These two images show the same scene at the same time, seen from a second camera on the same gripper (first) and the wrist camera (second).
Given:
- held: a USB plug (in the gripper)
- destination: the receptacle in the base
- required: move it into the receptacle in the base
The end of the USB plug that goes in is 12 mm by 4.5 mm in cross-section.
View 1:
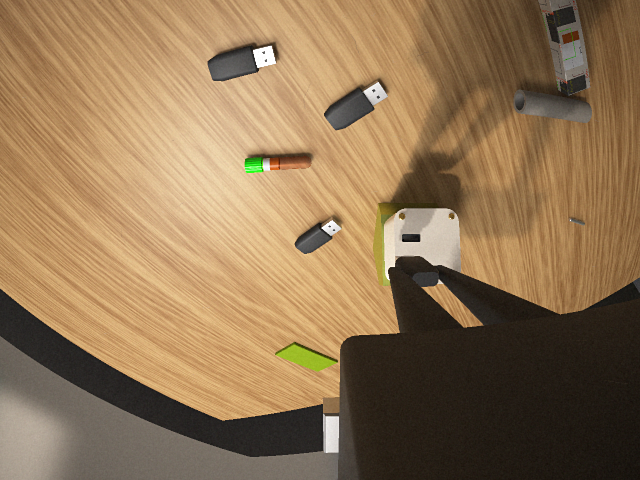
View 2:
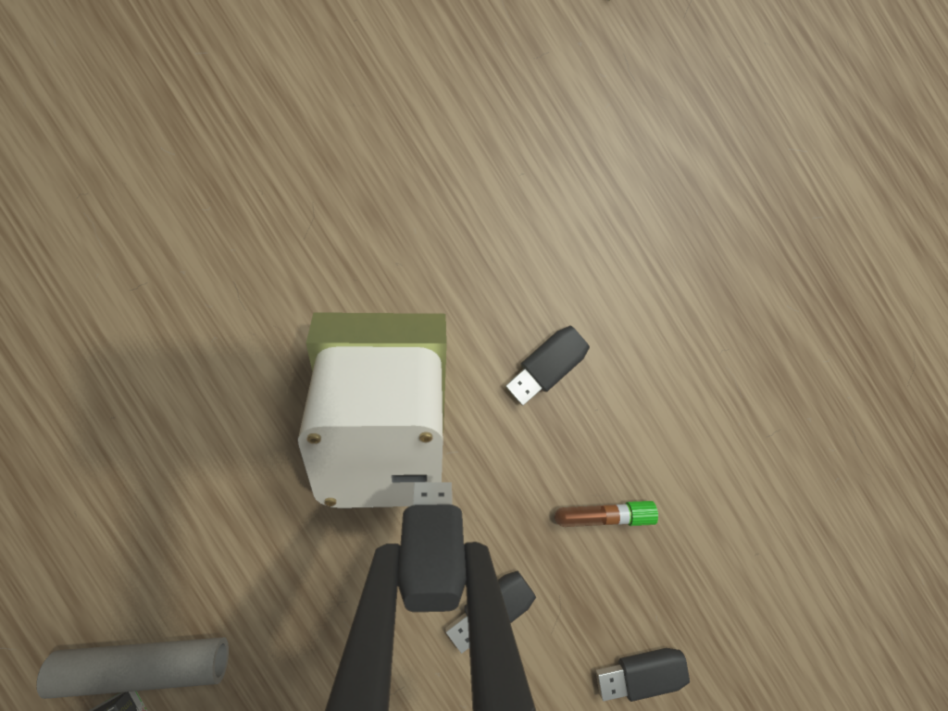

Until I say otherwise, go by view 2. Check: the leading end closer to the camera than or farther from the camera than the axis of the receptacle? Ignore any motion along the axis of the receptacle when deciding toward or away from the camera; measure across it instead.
closer

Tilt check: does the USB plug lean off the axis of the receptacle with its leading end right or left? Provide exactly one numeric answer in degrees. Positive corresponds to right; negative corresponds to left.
1

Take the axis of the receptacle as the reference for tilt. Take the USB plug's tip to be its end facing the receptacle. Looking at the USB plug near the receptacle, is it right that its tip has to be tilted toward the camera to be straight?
Yes

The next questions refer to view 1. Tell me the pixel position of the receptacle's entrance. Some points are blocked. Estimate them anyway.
(411, 238)

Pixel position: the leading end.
(404, 259)

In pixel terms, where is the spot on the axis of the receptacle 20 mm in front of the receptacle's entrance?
(420, 235)

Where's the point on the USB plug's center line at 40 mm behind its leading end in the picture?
(425, 278)

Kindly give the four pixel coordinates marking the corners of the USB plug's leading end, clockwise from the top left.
(395, 255), (414, 255), (413, 262), (394, 263)

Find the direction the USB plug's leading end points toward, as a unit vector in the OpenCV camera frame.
[-0.01, -0.19, 0.98]

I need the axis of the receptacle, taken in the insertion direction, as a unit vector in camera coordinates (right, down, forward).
[0.01, 0.08, 1.00]

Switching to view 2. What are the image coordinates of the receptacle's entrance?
(409, 478)

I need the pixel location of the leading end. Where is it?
(432, 487)

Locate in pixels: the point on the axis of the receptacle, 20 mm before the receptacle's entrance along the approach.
(407, 531)

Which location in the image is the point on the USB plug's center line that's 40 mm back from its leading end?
(431, 598)

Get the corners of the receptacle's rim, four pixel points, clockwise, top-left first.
(391, 474), (427, 474), (427, 482), (391, 482)

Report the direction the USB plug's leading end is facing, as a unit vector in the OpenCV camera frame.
[-0.06, -0.49, 0.87]

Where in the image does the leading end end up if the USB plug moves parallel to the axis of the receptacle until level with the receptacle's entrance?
(432, 455)

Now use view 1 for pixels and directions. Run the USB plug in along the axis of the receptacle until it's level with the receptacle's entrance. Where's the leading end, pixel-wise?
(400, 259)

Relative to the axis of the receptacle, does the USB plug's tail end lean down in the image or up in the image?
down

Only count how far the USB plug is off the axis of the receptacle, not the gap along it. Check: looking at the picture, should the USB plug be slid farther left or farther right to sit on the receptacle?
Farther right

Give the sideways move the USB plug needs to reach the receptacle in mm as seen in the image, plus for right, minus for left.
+7.9 mm

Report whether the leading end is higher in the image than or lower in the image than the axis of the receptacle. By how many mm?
lower, 14.0 mm

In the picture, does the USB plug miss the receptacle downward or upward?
It misses downward in the picture.
